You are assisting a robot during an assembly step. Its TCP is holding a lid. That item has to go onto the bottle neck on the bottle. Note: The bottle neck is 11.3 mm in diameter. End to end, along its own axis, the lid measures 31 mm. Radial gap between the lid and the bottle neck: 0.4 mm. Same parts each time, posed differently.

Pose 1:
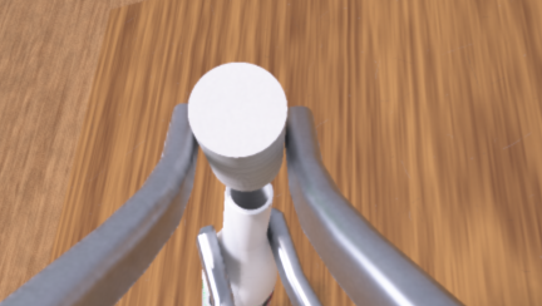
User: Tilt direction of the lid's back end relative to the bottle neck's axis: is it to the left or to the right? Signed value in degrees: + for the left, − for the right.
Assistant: 4
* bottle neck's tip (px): [249, 192]
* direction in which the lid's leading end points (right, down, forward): [0.07, 0.37, 0.93]

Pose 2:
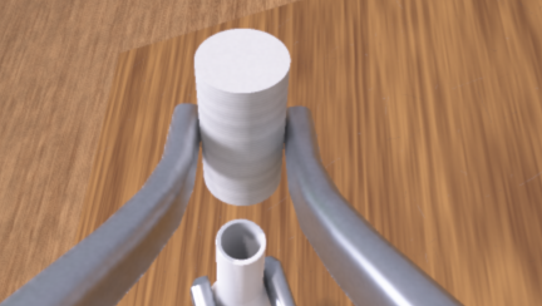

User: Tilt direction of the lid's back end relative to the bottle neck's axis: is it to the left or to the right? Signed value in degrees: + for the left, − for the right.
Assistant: 1
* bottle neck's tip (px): [241, 240]
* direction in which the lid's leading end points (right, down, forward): [0.01, 0.72, 0.69]

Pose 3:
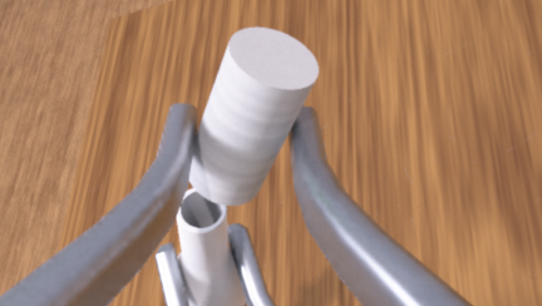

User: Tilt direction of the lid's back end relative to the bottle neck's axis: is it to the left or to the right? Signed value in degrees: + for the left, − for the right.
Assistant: -16
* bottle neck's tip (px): [201, 208]
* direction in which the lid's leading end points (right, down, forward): [-0.28, 0.73, 0.62]

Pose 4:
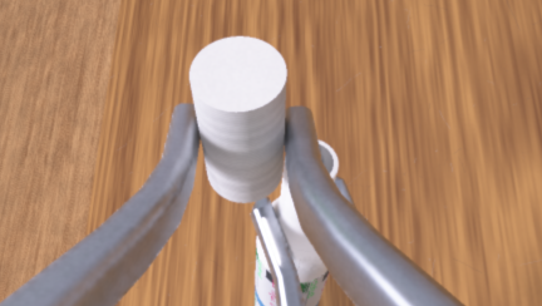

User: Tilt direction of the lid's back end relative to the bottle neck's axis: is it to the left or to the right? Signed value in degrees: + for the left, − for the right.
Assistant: 2
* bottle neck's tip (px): [311, 161]
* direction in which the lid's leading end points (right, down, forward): [0.06, 0.63, 0.77]

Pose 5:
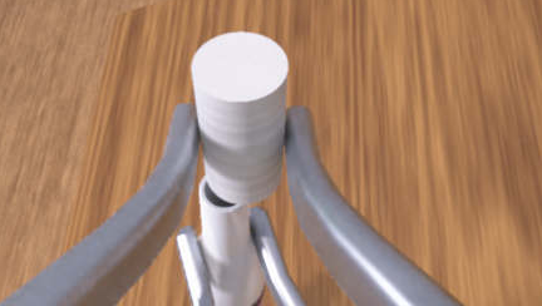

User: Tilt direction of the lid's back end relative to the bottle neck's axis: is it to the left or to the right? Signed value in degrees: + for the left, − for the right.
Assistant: 2
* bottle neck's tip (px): [224, 188]
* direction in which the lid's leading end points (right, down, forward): [0.04, 0.68, 0.73]

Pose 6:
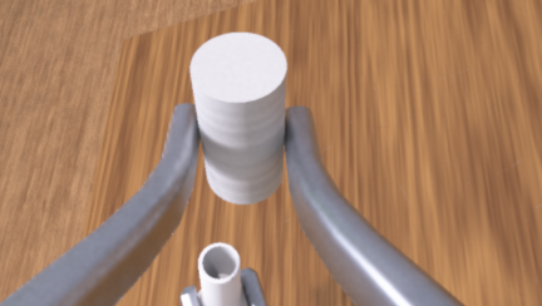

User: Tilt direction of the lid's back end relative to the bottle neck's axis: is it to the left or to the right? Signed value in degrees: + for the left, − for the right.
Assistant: 2
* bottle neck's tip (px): [219, 262]
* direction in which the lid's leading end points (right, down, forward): [0.05, 0.68, 0.73]

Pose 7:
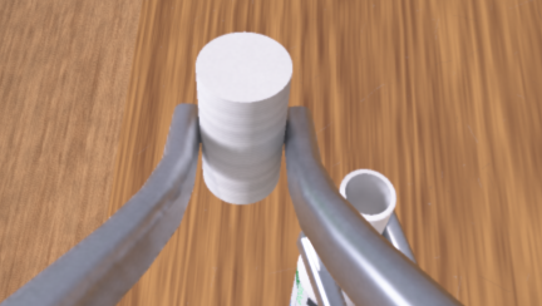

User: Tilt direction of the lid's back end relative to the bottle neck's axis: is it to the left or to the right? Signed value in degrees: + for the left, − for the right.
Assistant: -1
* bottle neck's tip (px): [368, 193]
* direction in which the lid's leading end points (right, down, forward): [0.00, 0.68, 0.73]

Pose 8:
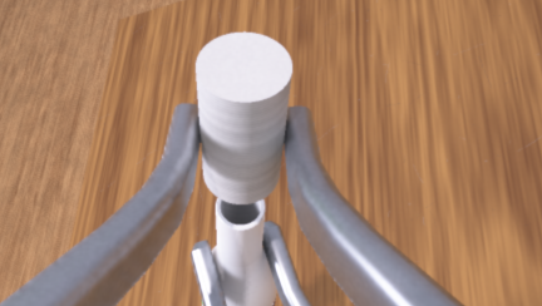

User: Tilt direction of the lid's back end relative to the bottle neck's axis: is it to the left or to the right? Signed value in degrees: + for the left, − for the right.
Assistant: 0
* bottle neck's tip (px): [240, 206]
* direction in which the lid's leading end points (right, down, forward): [0.00, 0.68, 0.73]
